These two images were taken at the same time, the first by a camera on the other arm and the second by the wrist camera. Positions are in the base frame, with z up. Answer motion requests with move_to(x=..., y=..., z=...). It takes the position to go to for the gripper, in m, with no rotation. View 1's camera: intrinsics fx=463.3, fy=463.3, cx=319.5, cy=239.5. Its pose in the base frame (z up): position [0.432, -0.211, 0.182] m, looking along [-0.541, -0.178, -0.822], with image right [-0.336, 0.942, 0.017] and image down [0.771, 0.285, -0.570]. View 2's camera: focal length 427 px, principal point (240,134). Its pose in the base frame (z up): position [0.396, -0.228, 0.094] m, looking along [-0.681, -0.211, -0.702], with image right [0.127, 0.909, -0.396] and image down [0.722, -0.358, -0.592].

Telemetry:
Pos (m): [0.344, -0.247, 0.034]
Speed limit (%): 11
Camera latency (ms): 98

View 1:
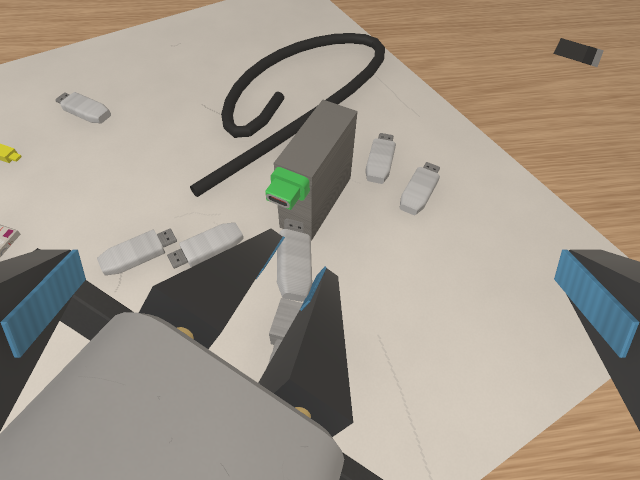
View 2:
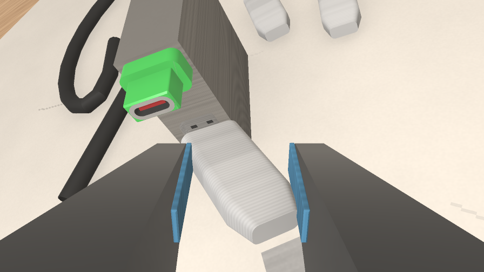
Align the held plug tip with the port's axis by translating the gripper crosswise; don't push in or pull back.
move_to(x=0.343, y=-0.256, z=0.039)
